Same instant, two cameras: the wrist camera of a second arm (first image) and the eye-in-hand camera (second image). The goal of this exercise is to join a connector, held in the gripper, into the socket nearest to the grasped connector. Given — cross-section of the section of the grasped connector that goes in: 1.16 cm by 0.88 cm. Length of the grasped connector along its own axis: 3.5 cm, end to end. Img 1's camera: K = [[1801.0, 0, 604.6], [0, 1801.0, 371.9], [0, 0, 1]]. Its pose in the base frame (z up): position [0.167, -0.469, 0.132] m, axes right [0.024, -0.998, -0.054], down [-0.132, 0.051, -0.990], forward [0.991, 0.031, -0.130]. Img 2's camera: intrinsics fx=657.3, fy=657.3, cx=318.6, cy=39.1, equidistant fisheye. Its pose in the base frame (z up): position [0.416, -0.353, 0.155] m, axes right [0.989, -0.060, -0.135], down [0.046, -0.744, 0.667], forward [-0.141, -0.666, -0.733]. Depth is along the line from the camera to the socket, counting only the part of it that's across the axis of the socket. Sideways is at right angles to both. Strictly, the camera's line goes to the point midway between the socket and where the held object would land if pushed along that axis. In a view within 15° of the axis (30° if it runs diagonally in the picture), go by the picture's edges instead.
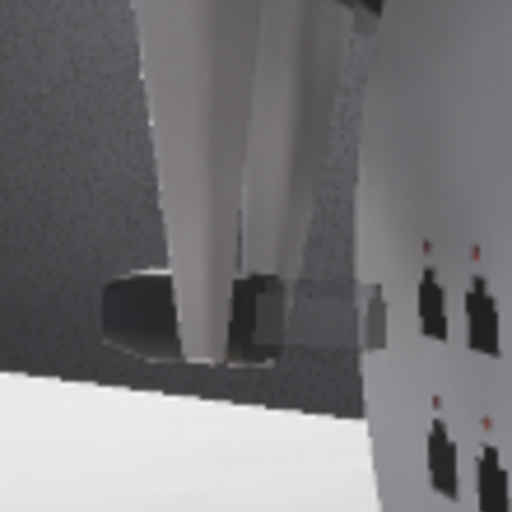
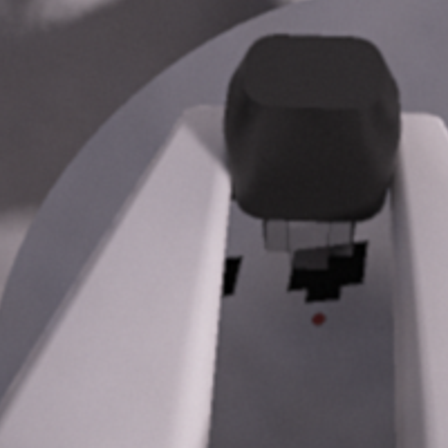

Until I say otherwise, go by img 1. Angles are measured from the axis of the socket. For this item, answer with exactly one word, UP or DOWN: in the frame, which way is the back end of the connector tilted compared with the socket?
UP
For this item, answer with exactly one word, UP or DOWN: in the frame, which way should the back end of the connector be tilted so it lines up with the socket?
DOWN
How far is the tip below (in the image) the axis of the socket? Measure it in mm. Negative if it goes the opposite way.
1
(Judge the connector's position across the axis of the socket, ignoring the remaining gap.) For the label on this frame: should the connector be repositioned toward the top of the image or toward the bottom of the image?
Top
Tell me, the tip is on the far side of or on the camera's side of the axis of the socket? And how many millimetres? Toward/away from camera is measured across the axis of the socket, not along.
far side, 1 mm
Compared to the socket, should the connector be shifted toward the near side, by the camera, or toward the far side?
Toward the near side, 1 mm.
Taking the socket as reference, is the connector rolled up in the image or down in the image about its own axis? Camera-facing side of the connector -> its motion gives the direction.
up
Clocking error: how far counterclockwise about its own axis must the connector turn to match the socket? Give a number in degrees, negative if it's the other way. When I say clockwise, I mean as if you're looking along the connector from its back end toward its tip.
-5.4
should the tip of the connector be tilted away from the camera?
yes
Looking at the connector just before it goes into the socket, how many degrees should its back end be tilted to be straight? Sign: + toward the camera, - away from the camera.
+28.4°
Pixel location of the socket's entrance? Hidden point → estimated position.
(432, 311)
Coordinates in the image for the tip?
(376, 325)
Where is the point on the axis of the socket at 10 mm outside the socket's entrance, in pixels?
(359, 317)
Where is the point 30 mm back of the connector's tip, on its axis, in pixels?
(159, 314)
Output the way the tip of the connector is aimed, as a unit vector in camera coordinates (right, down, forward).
[0.99, 0.05, -0.12]
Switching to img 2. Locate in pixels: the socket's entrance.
(327, 266)
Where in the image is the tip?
(308, 232)
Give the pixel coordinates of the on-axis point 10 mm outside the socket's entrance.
(295, 231)
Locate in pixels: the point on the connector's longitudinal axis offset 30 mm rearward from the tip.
(313, 103)
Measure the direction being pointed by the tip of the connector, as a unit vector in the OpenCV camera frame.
[-0.03, 0.67, 0.74]
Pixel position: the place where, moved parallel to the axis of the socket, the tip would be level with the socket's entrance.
(332, 258)
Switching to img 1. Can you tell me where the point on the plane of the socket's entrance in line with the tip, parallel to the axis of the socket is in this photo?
(431, 320)
